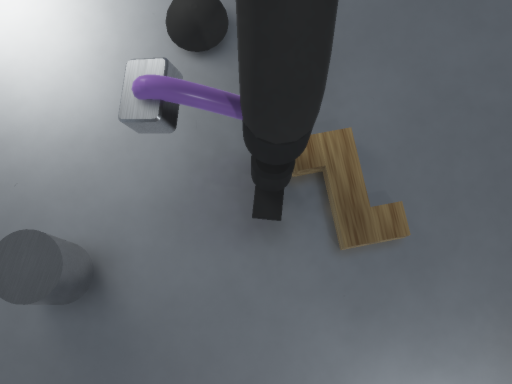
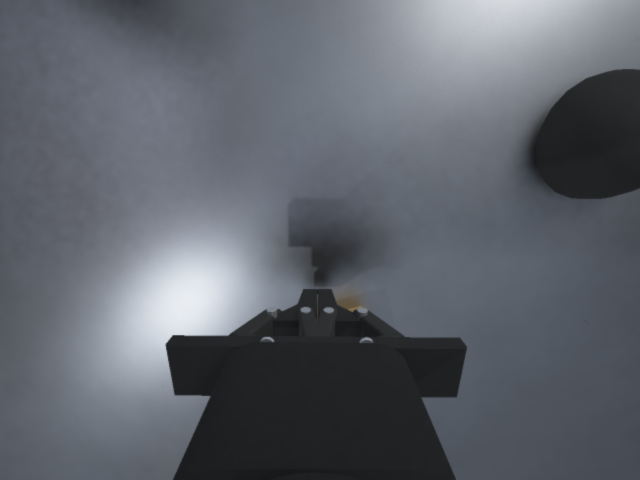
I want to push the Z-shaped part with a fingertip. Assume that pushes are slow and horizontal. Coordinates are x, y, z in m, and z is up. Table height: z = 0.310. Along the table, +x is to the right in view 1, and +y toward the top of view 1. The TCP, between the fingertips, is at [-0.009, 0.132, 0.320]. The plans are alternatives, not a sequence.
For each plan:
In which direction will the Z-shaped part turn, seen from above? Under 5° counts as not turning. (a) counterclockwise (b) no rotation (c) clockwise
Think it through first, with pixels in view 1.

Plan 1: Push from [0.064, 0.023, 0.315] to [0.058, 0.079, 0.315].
Center of mass: [345, 188]
Path: [359, 298] to [350, 231]
The line of the push goes through the center of mass.
That leaves almost no lever to turn it.
Answer: b

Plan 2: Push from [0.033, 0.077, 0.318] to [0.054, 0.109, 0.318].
Center of mass: [345, 188]
Path: [321, 234] to [344, 196]
Looking along the push, its line passes 0.003 m right of the center of mass.
The fingertip meets that side 46° from head-on, so it slides along it, and the force ends up right of the center of mass.
That turns it counterclockwise.
Answer: a

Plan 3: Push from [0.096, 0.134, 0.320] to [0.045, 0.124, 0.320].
Center of mass: [345, 188]
Path: [391, 168] to [334, 179]
Looking along the push, its line passes 0.010 m right of the center of mass.
Pushing on the right turns it counterclockwise.
Answer: a
